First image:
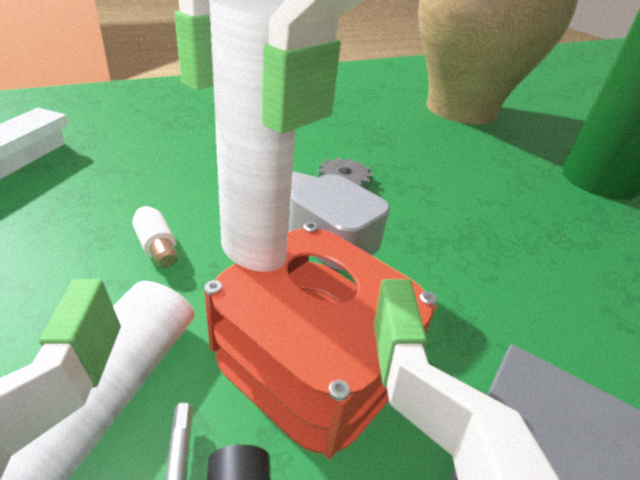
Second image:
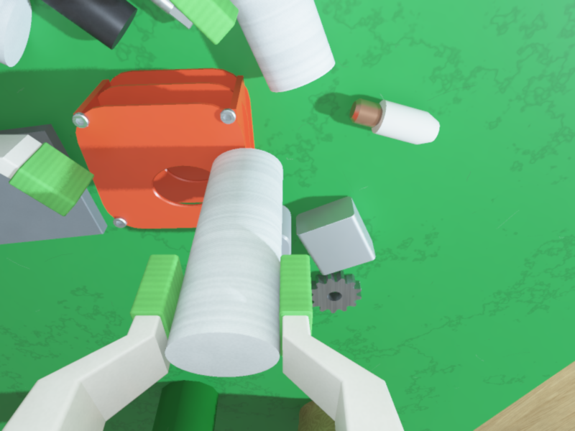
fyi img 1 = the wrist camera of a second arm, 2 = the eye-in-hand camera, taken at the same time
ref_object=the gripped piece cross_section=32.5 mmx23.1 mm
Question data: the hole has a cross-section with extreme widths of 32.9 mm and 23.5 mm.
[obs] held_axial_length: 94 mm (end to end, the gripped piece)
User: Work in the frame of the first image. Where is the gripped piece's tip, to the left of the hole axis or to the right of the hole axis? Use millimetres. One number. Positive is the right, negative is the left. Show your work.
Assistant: Tip at (253, 248), hole at (322, 275)
Gap along the axis ≈ 2.1 mm
Pushed straight in, it lands at (253, 252)
Its miss has a component of 70.3 px to the left
Scale that way ≈ 2.38 px/mm
Offset = 70.3 / 2.38 = 29.5 mm
Answer: -29.5
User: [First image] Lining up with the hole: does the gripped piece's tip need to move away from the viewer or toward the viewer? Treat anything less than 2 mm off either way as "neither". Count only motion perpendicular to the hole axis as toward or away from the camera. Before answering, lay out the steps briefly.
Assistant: The first image: tip at (253, 248), hole at (322, 275)
The second image: tip at (247, 170), hole at (187, 187)
Let g be the gap along the axis, d the offset away from the first image's camera, and s the offset to the right in the first image
s ≈ -29.6 mm
In the first image it looks 7.3 mm out along the axis: 0.73 g + 0.68 d + 0.08 s = 7.3
In the second image it looks 23.2 mm across the axis (right is positive): 0.91 d - 0.42 s = 23.2
Solving: g = 2.2 mm, d = 11.8 mm
Answer: Toward
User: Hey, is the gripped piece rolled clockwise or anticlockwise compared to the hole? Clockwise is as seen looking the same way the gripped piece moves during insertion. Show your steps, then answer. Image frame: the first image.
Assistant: Across its tip, its midline runs from (232, 260) to (273, 237)
Matched to the hole, that would run from (233, 260) to (272, 237)
So it's rolled about 2° clockwise
Answer: Clockwise
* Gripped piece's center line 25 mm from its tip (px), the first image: (254, 199)
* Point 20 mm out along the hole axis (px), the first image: (327, 238)
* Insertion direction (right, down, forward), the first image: [-0.08, 0.78, 0.62]
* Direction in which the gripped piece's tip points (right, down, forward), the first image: [-0.08, 0.78, 0.62]
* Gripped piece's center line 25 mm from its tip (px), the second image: (242, 204)
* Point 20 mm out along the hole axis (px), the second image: (178, 214)
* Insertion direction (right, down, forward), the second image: [0.00, -0.64, 0.76]
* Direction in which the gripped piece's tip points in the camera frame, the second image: [0.00, -0.64, 0.76]
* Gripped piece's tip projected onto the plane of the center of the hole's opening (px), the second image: (247, 167)
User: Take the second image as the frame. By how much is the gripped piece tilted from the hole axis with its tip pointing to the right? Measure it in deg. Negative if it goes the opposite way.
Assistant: 0
